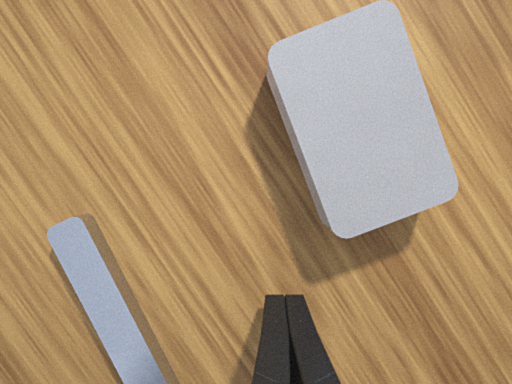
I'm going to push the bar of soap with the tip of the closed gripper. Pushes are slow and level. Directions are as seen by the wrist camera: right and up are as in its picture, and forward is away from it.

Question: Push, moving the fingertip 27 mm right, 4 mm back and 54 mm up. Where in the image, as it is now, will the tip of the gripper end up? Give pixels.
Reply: (348, 194)

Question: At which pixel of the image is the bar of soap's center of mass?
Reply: (355, 126)

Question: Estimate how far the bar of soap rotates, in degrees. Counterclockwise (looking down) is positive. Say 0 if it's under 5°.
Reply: 12

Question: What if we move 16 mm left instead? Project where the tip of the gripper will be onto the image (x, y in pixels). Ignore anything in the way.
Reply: (246, 318)

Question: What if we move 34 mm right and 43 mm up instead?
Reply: (362, 218)
